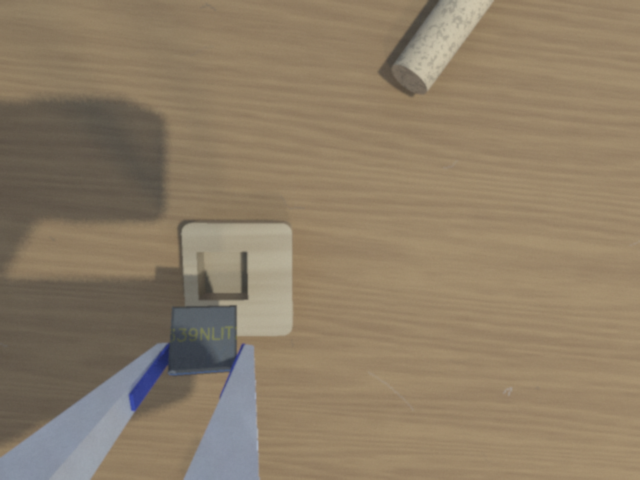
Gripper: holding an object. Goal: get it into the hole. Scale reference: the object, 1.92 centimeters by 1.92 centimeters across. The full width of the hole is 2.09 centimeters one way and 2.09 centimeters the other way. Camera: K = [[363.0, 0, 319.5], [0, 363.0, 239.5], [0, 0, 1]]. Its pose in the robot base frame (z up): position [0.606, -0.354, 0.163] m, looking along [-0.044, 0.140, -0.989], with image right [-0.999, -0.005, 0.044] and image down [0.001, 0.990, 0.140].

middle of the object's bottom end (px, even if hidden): (204, 345)
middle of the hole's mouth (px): (222, 276)
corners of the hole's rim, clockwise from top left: (196, 251), (247, 251), (248, 300), (198, 300)
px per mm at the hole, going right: 2.4
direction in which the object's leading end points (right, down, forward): [-0.28, 0.37, 0.89]
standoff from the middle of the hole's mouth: 27 mm
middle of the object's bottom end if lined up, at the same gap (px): (205, 295)
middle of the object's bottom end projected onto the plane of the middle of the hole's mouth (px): (221, 318)
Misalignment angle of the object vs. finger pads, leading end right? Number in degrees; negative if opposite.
-17
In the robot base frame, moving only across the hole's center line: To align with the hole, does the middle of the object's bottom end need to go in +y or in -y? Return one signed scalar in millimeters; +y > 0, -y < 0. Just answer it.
-18
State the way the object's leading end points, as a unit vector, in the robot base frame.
[0.24, 0.49, -0.84]
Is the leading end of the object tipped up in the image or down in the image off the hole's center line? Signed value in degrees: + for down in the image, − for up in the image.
+29
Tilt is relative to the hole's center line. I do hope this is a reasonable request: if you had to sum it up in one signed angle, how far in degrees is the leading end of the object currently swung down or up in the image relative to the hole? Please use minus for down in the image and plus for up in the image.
-29°
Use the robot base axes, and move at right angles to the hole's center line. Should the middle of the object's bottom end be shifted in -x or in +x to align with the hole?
-x
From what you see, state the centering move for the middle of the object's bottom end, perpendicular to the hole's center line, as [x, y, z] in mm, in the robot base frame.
[-0.9, -18.3, 0.0]
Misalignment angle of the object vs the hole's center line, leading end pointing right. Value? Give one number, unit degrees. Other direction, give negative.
-14
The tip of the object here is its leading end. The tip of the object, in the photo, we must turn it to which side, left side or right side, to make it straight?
right
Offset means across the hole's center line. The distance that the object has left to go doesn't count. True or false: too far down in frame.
True
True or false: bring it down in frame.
False
